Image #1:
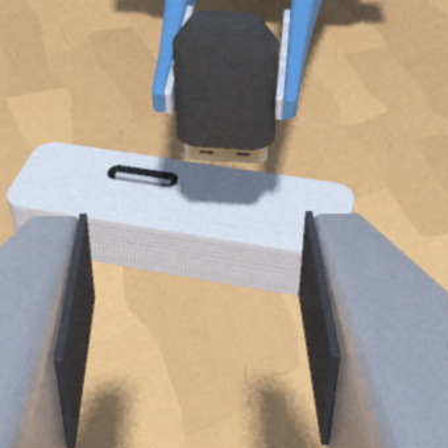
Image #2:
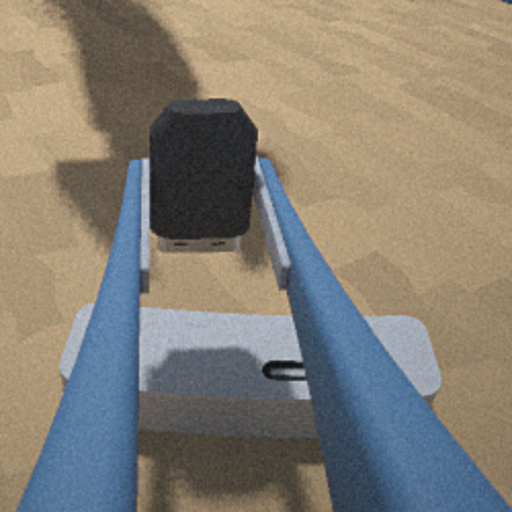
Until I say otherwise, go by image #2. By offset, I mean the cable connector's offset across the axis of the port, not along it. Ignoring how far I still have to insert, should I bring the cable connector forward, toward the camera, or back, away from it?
I should bring it forward.
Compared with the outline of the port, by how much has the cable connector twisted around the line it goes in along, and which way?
Anticlockwise, 8°.
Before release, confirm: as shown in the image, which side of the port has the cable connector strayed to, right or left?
Left
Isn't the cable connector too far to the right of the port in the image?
No
